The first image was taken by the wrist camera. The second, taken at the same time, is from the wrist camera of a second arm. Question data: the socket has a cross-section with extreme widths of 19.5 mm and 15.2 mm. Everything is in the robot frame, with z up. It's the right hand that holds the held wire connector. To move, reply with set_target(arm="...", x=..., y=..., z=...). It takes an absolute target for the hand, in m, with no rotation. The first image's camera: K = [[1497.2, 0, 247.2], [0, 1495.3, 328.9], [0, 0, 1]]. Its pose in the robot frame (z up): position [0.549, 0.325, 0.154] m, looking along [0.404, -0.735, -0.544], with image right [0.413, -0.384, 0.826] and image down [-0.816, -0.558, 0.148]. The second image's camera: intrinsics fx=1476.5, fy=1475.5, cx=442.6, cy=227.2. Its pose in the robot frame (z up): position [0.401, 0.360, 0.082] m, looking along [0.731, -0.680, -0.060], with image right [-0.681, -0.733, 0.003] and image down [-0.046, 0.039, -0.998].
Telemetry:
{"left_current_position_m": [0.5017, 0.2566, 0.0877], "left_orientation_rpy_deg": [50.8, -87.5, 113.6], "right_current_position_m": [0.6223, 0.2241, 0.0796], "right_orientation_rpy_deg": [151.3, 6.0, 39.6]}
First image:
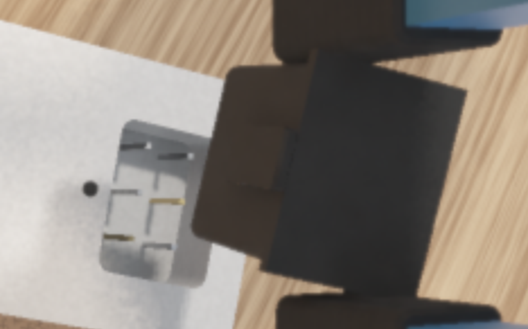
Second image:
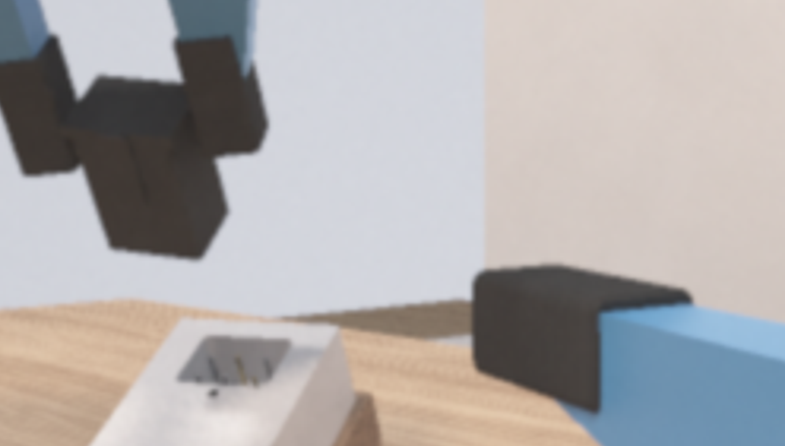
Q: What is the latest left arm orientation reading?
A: [50.8, -87.5, 113.6]

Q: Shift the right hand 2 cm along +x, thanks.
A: set_target(arm="right", x=0.6423, y=0.2241, z=0.0796)
